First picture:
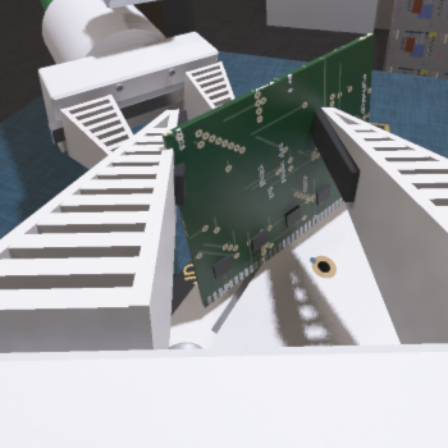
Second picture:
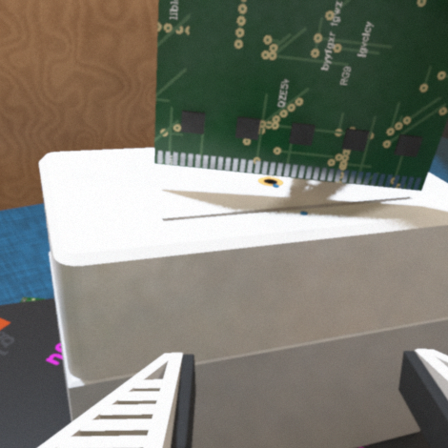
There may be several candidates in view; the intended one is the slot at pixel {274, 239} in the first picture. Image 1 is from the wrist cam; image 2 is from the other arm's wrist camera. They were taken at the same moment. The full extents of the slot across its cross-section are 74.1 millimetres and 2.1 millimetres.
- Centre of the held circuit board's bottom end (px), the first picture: (293, 238)
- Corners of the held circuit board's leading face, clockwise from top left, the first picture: (206, 301), (358, 186), (361, 189), (209, 305)
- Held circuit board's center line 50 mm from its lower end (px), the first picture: (286, 118)
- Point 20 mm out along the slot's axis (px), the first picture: (274, 199)
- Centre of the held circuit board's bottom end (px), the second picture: (289, 177)
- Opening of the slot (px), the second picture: (297, 207)
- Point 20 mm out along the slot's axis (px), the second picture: (309, 133)
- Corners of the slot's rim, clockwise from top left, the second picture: (165, 217), (407, 196), (411, 199), (167, 221)
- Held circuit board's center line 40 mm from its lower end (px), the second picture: (320, 15)
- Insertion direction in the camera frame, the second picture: [-0.07, 0.83, 0.55]
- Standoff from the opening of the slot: 6 mm
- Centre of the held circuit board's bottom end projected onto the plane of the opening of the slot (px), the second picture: (286, 197)
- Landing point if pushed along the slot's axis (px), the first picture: (292, 249)
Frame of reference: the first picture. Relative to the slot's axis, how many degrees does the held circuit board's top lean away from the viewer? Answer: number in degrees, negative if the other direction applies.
1
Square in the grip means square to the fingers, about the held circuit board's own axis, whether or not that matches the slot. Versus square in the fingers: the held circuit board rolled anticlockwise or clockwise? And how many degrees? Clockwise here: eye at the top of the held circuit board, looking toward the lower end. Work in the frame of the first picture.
Anticlockwise, 32°
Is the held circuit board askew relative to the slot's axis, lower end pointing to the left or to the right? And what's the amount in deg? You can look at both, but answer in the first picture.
Right, 4°
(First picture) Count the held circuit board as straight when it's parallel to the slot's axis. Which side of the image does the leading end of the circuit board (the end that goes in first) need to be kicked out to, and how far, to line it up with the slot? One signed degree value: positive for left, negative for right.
4°
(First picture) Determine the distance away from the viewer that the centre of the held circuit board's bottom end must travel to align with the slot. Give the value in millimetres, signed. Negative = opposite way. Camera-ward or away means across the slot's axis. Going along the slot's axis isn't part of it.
3
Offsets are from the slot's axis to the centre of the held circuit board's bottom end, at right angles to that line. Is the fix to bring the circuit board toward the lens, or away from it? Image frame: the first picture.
Away from the lens, 3 mm.
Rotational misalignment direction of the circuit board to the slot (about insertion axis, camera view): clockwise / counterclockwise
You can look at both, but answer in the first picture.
clockwise
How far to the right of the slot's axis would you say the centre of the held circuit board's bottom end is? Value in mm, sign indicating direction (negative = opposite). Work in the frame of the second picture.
-3
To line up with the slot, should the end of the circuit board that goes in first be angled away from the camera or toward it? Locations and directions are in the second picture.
toward
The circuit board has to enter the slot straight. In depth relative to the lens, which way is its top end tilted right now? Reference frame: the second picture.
Toward the lens
